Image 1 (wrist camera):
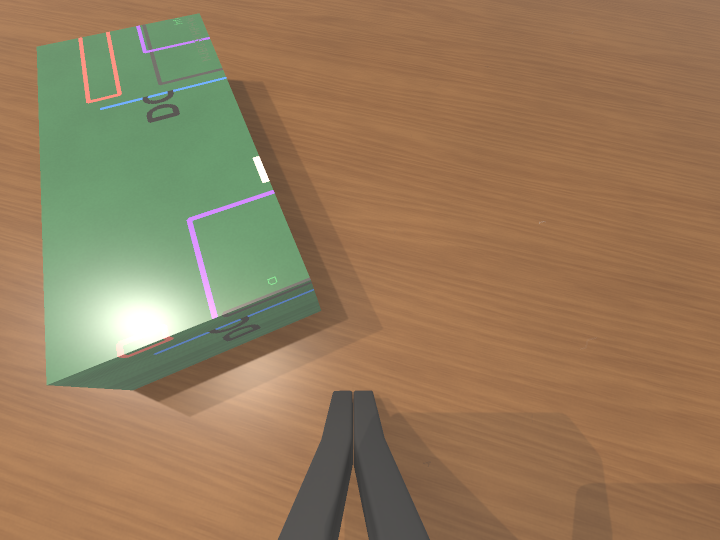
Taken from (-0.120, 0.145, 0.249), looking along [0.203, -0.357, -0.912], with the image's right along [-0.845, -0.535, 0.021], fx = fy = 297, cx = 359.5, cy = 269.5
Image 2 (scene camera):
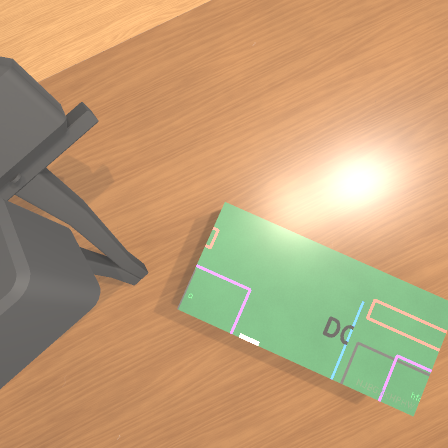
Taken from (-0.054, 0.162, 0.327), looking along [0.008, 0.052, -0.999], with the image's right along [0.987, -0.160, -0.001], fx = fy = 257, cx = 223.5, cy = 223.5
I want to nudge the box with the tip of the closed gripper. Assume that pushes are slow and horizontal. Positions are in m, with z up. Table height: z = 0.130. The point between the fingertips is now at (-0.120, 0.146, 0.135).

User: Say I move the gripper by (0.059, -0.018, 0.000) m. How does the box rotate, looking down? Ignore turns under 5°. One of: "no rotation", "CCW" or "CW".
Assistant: no rotation

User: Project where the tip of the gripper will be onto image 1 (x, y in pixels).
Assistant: (256, 279)

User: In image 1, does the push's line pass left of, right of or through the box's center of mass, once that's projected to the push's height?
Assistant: Through it
